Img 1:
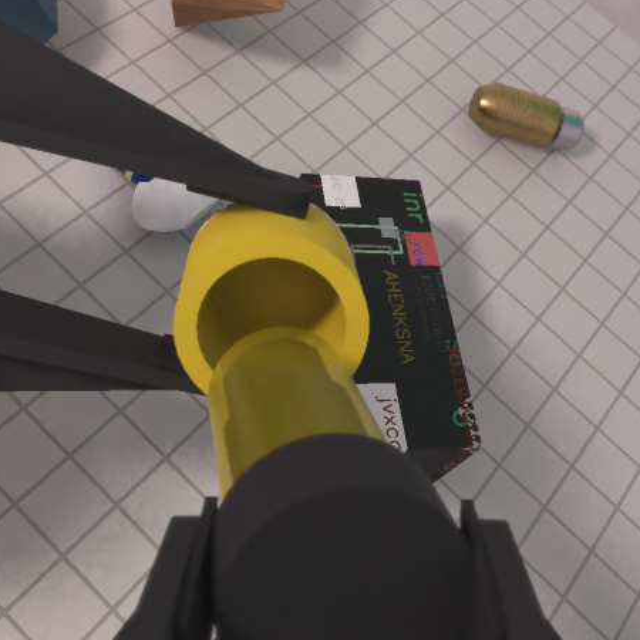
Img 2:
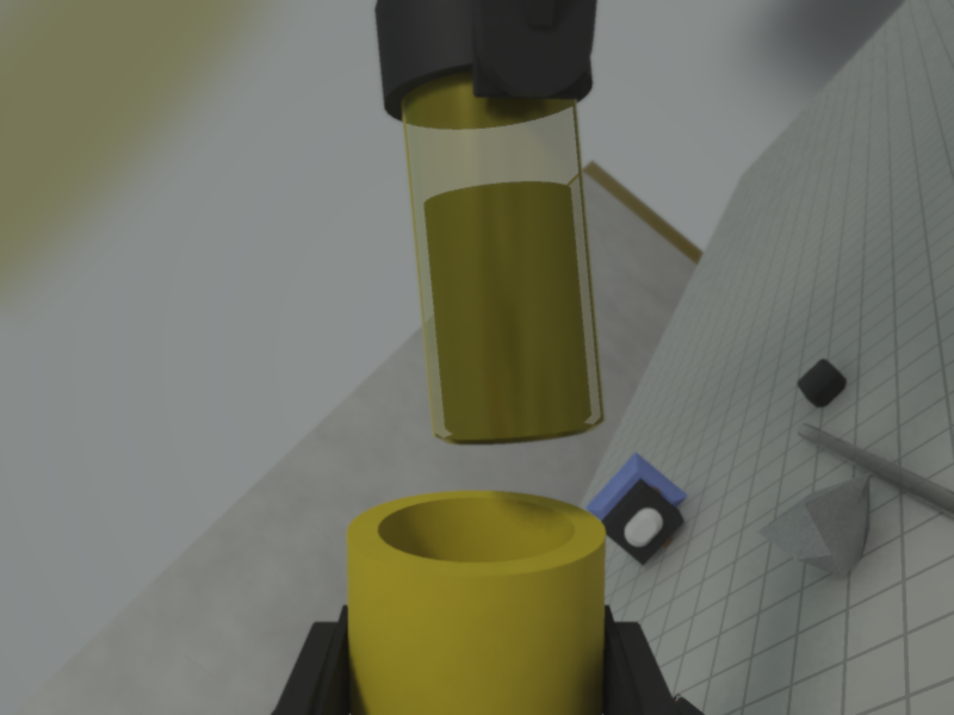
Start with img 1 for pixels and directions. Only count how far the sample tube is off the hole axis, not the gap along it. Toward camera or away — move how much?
7.0 mm toward the camera.

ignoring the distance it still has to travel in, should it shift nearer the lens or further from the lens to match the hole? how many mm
nearer the lens, 7.0 mm

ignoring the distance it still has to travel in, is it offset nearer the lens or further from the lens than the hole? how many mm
further from the lens, 7.0 mm

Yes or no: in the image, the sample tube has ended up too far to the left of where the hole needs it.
No

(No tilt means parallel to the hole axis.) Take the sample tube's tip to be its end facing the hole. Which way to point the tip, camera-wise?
Toward the camera.

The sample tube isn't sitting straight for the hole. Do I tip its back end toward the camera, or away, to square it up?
Away

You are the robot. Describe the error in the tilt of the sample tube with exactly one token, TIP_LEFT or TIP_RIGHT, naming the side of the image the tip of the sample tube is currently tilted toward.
TIP_LEFT

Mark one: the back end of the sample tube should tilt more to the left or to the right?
left

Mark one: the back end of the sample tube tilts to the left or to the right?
right
